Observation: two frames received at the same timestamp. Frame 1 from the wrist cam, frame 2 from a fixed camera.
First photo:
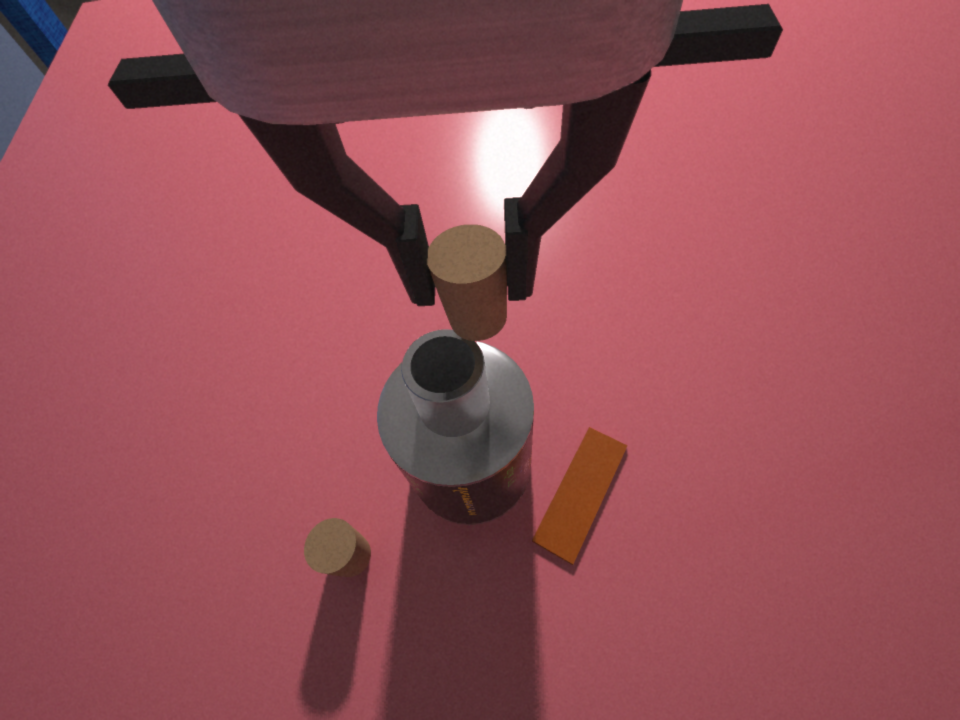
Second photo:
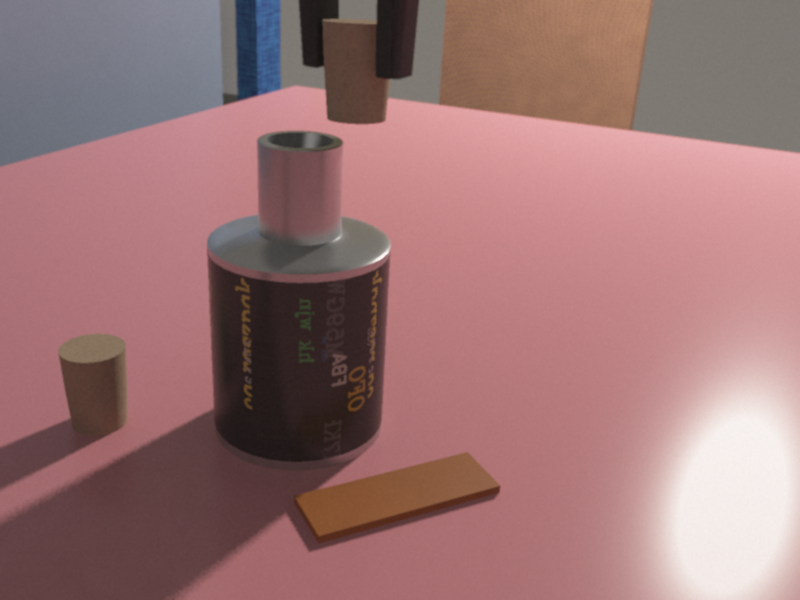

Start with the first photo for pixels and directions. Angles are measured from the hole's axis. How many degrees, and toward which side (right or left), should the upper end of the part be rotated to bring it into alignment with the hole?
1.6° to the right
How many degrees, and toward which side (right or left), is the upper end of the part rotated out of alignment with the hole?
1.6° to the left
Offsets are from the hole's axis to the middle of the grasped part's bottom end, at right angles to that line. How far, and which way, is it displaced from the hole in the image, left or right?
16.3 mm right
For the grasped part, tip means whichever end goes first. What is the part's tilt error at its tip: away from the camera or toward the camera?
The tip is off by 2.1° toward the camera.
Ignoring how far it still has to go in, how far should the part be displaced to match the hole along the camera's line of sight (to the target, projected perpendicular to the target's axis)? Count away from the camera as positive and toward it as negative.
-12.1 mm
